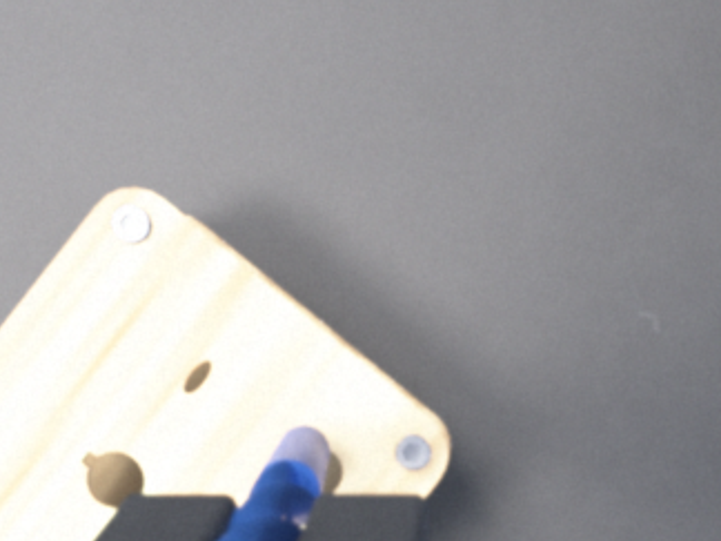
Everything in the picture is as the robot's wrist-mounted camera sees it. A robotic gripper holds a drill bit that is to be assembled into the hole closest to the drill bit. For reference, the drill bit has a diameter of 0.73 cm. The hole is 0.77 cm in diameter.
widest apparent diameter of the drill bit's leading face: 41 px
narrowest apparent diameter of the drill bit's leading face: 40 px
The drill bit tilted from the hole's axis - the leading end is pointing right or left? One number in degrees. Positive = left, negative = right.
5
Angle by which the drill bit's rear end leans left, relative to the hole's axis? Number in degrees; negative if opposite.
-5
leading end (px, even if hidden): (304, 449)
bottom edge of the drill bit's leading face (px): (305, 469)
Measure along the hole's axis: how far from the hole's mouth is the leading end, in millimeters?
Hard to tell from nearly end-on: probably 0 to 9 mm. A side view would help.
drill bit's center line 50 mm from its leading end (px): (281, 507)
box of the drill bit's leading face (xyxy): [284, 429, 325, 469]
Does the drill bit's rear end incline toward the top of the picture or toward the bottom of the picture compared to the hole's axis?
down
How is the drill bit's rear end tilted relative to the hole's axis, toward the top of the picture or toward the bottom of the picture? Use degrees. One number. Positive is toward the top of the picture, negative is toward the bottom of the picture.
-4
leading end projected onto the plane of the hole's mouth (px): (307, 448)
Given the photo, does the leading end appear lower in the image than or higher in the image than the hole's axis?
higher
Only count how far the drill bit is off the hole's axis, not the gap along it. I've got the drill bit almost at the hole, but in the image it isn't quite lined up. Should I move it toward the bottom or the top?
bottom
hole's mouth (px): (317, 472)
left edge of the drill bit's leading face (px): (284, 449)
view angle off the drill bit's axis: 7°
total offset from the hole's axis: 3.8 mm
